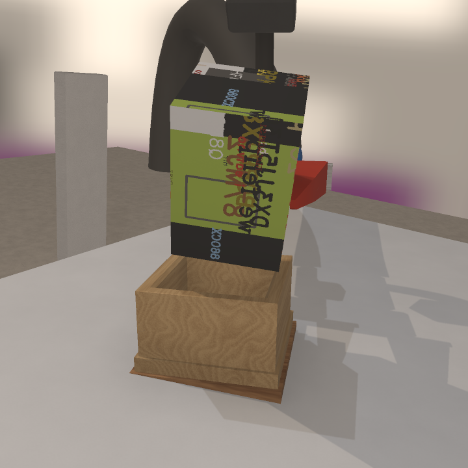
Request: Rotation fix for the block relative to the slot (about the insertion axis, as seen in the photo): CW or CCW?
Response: CW

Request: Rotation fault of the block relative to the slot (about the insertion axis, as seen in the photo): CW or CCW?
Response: CCW

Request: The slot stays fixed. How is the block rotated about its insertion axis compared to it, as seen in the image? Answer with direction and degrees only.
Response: counterclockwise 3 degrees

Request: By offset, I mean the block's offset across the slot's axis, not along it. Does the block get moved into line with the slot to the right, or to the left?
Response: left

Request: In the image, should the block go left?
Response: Yes

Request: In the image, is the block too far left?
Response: No

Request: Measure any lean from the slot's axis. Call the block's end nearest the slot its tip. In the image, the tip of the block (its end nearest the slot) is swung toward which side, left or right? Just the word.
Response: left

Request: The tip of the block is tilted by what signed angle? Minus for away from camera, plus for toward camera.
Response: -21°

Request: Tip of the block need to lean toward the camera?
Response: Yes
